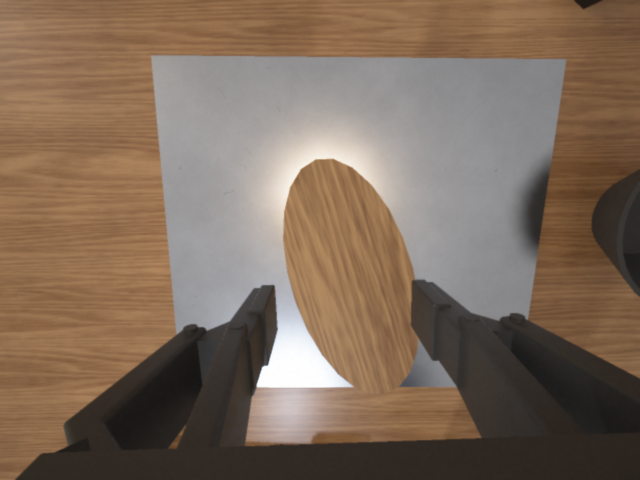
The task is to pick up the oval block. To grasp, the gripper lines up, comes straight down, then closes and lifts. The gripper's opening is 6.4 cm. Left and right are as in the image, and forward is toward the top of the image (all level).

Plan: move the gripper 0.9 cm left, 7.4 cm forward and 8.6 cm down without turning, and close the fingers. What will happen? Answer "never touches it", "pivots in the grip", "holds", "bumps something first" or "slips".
slips
